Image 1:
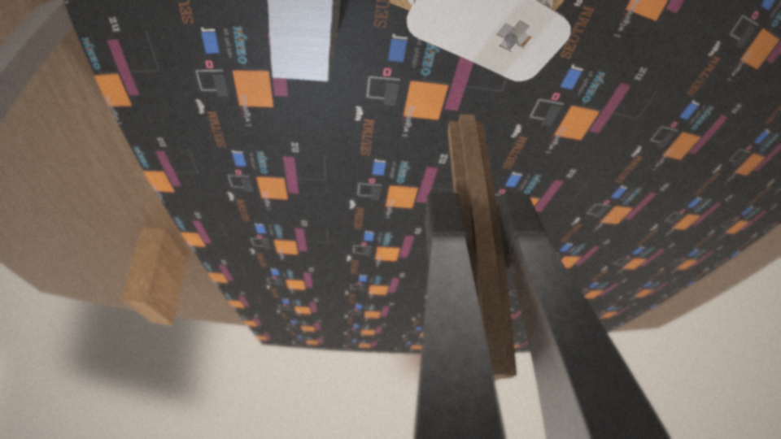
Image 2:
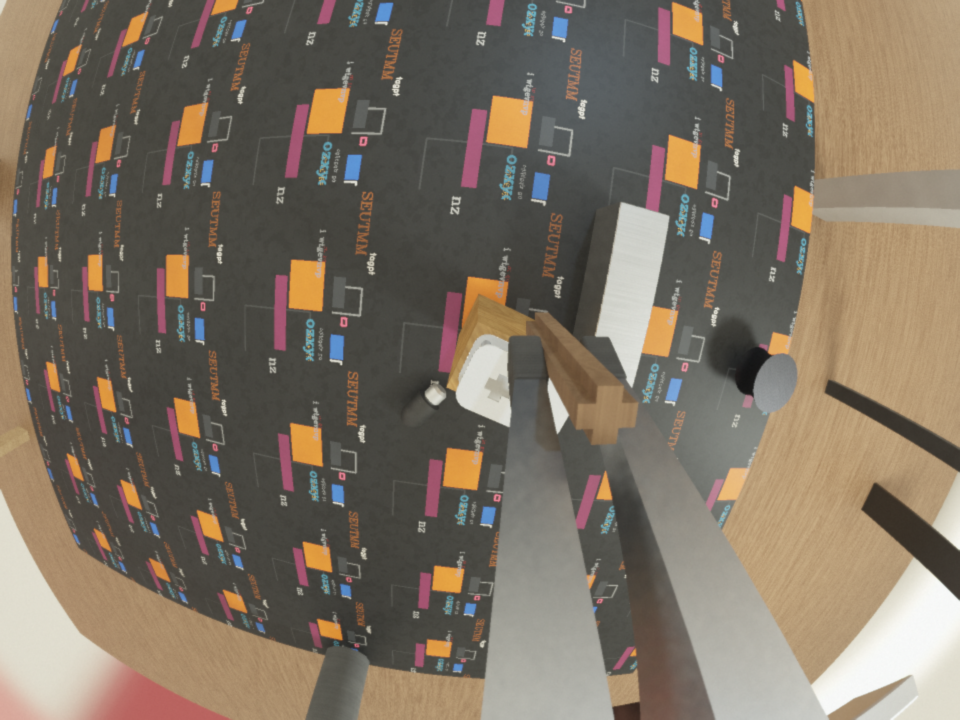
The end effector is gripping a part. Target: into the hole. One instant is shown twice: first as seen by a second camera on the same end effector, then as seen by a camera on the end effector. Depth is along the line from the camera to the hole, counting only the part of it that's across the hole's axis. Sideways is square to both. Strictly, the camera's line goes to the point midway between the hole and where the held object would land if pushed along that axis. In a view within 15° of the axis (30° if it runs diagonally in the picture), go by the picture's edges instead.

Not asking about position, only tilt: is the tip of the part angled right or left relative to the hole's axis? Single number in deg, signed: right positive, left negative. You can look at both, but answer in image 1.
0.0

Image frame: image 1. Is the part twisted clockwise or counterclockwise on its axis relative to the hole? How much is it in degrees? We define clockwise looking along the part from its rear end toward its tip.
counterclockwise, 25.2 degrees

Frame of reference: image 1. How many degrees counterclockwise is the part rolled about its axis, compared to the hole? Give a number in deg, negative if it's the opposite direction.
25.2

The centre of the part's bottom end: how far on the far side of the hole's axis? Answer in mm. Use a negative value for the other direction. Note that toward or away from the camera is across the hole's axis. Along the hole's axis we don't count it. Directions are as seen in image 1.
22.8

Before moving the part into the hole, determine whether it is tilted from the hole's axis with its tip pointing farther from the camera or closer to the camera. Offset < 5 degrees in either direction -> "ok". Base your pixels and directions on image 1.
ok

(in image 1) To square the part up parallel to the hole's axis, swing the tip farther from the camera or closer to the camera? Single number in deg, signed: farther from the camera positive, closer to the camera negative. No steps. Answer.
0.0
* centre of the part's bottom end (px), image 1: [465, 126]
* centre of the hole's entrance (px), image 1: [515, 36]
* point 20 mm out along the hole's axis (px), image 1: [529, 73]
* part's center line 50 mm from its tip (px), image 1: [481, 255]
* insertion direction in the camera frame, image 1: [0.00, -0.85, 0.52]
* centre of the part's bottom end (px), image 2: [541, 327]
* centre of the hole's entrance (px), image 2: [499, 388]
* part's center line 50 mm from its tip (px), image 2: [568, 363]
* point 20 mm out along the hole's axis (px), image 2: [501, 405]
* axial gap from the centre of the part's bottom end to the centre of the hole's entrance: 14.2 mm
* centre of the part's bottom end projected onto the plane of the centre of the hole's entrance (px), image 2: [536, 320]
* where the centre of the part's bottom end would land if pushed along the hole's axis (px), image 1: [460, 99]
